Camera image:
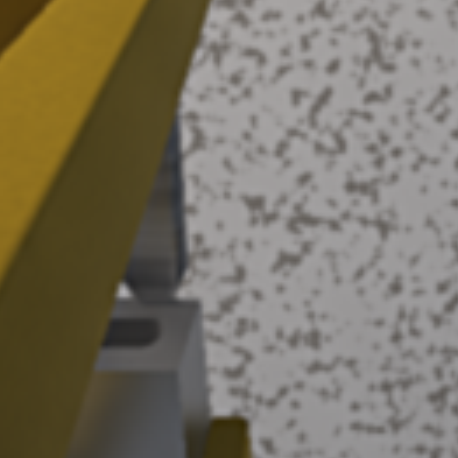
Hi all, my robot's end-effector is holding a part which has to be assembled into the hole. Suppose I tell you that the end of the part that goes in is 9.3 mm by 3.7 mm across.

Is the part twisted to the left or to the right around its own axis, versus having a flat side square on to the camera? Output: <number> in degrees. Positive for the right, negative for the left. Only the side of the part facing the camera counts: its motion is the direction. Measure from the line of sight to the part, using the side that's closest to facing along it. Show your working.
Across its leading end, its midline runs from (132, 293) to (175, 294)
Square to the camera, that would run from (131, 298) to (176, 289)
So it's rolled about 18° to the left
Answer: -18

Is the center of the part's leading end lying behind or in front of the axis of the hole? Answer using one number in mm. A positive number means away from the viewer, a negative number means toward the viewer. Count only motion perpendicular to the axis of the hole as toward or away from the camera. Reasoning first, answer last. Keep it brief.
Leading end at (154, 293), hole at (118, 332)
Gap along the axis ≈ 1.0 mm
Pushed straight in, it lands at (154, 300)
Its miss has a component of 22.9 px away from the viewer
Scale that way ≈ 5.51 px/mm
Offset = 22.9 / 5.51 = 4.2 mm
Answer: 4.2

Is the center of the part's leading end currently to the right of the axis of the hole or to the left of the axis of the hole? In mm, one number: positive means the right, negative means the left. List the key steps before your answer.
Leading end at (154, 293), hole at (118, 332)
Gap along the axis ≈ 1.0 mm
Pushed straight in, it lands at (154, 300)
Its miss has a component of 39.5 px to the right
Scale that way ≈ 8.49 px/mm
Offset = 39.5 / 8.49 = 4.7 mm
Answer: 4.7
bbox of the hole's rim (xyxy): [73, 317, 163, 348]
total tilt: 2°
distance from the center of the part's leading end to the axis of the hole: 6.2 mm
